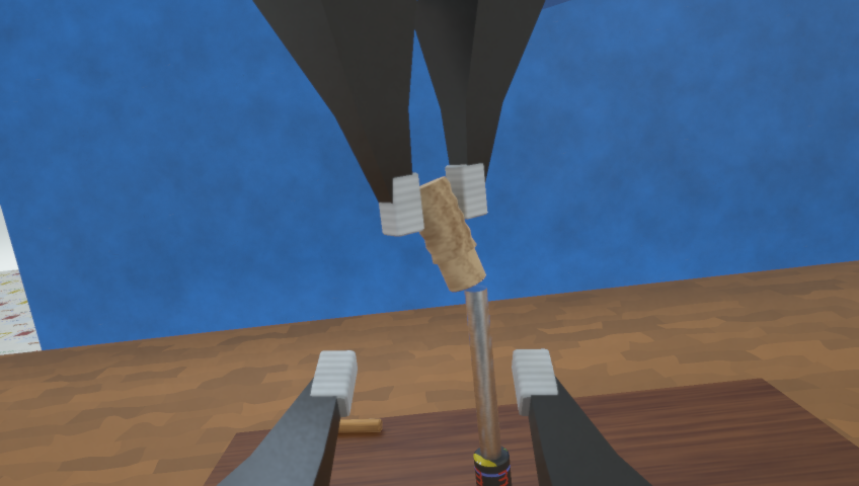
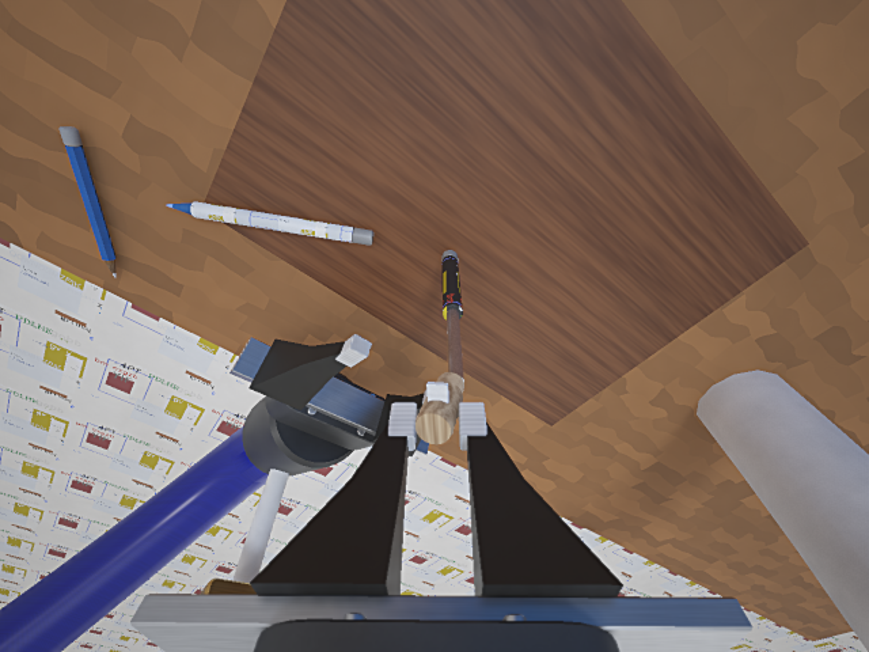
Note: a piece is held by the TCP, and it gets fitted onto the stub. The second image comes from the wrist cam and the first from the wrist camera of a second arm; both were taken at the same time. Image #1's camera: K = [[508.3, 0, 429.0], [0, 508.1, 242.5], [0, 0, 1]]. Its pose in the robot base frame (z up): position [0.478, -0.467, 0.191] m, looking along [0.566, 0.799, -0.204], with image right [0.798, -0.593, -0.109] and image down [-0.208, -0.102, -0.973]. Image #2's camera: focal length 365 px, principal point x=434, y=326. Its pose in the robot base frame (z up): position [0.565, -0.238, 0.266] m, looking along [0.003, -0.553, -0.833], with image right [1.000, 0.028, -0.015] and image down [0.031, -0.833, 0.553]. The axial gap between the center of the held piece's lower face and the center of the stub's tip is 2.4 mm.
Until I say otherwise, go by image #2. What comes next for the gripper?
Tilt the piece's back end 12.2 deg right and 13.0 deg farther from the camera, pivoting on its leading end. Shift the piece 2.5 mm right and 0.7 mm farther from the camera. Then slide it straight on.
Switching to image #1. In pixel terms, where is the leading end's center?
x=467, y=282
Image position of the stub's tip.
x=475, y=288
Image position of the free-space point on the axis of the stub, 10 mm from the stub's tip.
x=472, y=257
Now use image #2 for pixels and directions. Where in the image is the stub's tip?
x=456, y=381
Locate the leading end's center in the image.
x=450, y=384
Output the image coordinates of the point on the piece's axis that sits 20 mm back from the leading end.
x=440, y=409
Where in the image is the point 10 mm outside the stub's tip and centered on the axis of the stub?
x=457, y=397
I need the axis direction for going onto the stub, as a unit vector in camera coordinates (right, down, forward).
[0.01, -0.55, 0.83]
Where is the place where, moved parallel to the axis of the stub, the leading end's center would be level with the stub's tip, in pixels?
x=450, y=380
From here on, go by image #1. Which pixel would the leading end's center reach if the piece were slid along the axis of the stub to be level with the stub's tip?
x=468, y=290
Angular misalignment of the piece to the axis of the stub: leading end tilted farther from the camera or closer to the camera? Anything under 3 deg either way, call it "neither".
neither
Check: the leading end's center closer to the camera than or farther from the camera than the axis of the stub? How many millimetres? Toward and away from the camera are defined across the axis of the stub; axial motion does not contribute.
1.3 mm closer
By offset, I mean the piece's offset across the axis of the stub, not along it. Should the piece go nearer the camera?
No
